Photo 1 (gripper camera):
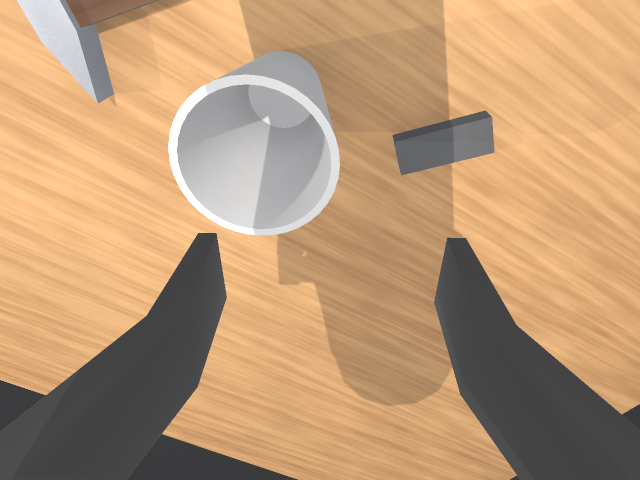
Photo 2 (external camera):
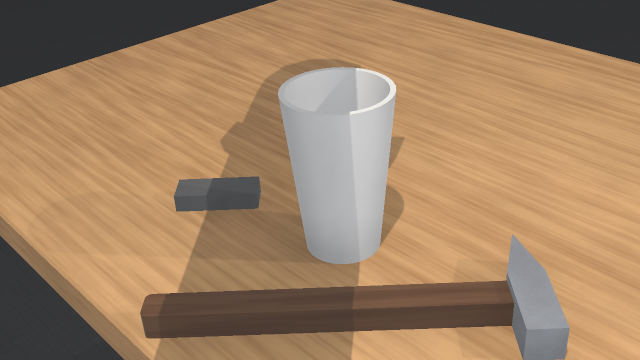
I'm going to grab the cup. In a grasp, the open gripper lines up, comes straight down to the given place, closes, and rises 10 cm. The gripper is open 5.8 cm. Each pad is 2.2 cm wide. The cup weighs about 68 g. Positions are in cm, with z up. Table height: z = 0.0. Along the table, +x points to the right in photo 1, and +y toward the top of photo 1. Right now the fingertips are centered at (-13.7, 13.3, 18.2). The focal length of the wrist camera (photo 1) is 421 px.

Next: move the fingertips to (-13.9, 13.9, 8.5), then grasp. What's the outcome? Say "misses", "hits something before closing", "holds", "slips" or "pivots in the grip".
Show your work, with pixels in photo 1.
Open fingertips: (263, 126) and (392, 128)
Their height above the table: 8.5 cm
Way in: clear.
The fingers overlap it by 2.5 cm from their tips.
Width at the pads: 1.1 cm
Once gripped, the pads press on it about 10° from head-on.
Weight: about 68 g
Center of mass: (272, 120), 3.1 cm horizontally from the middle of where it's gripped
The pads can hold that.
Answer: holds

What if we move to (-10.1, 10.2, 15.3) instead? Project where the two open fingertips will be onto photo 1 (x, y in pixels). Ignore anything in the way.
(348, 288) and (510, 292)

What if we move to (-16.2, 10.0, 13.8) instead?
(194, 263) and (339, 266)
